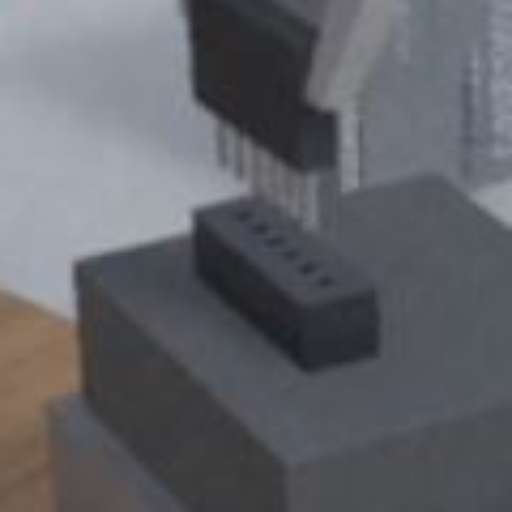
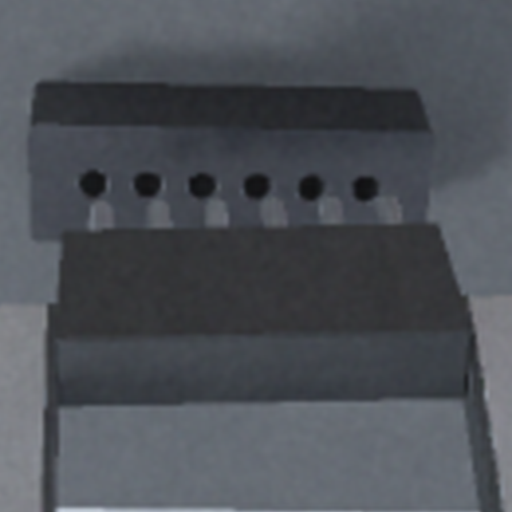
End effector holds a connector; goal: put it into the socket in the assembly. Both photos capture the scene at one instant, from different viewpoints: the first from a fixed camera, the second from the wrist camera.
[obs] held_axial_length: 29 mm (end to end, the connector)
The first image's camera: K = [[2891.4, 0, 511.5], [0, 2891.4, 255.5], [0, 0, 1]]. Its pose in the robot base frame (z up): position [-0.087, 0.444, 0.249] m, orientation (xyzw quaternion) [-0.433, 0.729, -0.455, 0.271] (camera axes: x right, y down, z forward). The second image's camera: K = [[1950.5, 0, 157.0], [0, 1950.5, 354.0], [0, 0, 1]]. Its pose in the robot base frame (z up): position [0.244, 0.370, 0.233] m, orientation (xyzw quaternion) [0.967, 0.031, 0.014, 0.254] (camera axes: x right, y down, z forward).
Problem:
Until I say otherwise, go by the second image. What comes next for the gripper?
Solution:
Roll the connector 2° clockwise, as seen from its rear end. Move the connector 1.1 mm left and 1.6 mm farther from the camera. Then push it straight in.
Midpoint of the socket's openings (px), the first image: (281, 247)
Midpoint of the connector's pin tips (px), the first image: (266, 196)
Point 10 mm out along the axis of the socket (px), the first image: (279, 183)
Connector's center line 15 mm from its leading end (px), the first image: (261, 99)
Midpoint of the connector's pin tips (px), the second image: (244, 208)
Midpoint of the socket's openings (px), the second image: (229, 187)
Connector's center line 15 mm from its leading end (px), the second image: (253, 286)
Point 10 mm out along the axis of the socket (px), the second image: (234, 235)
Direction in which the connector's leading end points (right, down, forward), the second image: [-0.01, -0.49, 0.87]
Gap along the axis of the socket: 8.1 mm
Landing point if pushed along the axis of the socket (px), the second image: (239, 170)
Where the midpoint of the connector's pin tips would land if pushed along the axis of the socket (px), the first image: (268, 247)

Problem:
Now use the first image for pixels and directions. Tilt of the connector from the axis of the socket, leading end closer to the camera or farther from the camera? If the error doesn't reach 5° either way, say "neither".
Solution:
neither
